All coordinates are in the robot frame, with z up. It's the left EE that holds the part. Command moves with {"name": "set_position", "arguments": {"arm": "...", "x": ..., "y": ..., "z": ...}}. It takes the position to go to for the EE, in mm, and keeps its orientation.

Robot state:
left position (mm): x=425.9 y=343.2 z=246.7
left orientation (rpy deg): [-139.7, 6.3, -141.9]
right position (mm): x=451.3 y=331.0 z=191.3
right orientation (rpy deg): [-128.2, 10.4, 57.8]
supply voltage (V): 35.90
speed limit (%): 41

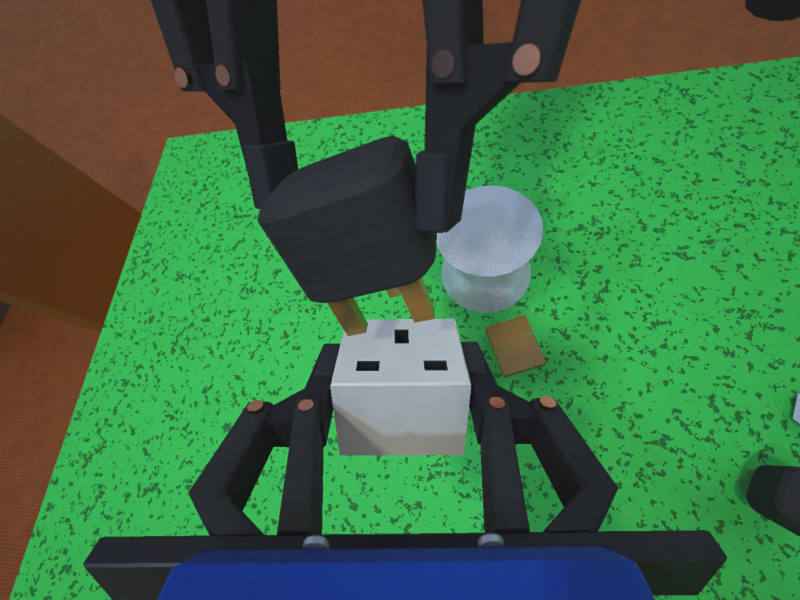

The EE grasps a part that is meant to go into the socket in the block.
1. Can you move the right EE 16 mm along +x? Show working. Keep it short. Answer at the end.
Now at x=451.3 y=331.0 z=191.3
Move by x=16.0 y=0.0 z=0.0
x: 451.3 + 16.0 = 467.3
y: 331.0 + 0.0 = 331.0
z: 191.3 + 0.0 = 191.3
=> {"name": "set_position", "arguments": {"arm": "right", "x": 467.3, "y": 331.0, "z": 191.3}}
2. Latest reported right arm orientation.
[-128.2, 10.4, 57.8]
